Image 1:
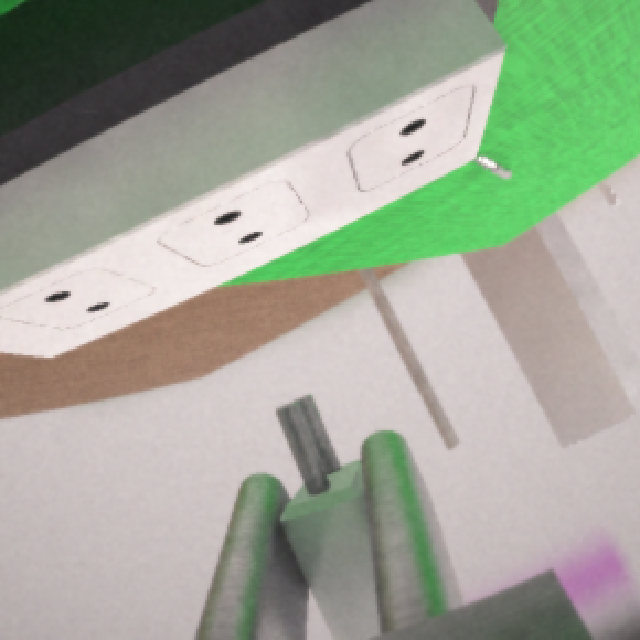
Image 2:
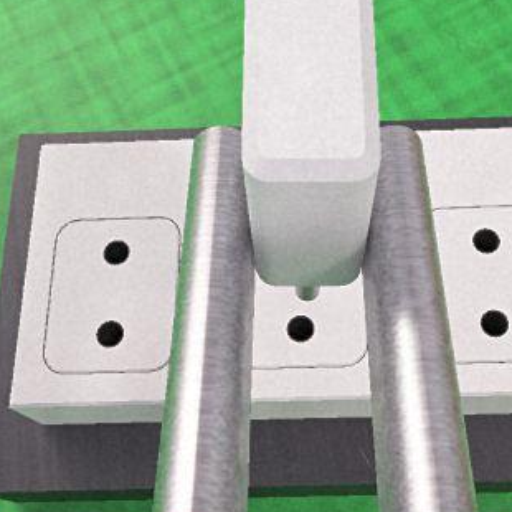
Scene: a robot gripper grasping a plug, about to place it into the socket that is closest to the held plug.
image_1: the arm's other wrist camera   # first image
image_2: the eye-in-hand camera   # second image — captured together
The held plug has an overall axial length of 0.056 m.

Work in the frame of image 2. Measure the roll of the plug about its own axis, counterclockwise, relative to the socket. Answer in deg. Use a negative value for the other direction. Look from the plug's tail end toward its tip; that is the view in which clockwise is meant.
0

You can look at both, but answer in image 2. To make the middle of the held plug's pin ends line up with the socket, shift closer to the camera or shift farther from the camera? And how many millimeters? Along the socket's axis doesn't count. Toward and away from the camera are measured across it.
Farther, 4.5 mm

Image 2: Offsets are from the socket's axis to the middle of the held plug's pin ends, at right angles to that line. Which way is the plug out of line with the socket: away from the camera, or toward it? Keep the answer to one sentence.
It is out of line toward the camera.

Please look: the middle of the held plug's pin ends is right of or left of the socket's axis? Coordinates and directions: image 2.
Right

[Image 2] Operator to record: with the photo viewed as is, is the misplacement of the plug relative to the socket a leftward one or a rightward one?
Rightward

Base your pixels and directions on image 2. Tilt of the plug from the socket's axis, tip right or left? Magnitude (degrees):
Left, 4°

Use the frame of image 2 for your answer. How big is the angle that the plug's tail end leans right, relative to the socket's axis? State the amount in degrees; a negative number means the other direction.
4

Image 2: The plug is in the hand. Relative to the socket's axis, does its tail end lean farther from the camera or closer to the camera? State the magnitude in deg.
Farther, 1°

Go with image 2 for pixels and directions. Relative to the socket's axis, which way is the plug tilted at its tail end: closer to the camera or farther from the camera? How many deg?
Farther, 1°
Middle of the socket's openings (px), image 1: (240, 228)
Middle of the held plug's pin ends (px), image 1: (294, 400)
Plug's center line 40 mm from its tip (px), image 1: (368, 577)
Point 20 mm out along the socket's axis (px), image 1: (276, 312)
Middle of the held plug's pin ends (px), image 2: (306, 240)
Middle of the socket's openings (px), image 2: (300, 287)
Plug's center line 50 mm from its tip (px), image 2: (309, 82)
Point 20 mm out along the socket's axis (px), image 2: (294, 255)
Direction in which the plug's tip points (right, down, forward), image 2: [-0.01, 0.42, 0.91]
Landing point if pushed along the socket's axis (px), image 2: (316, 304)
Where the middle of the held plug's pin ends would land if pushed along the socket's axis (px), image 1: (220, 231)
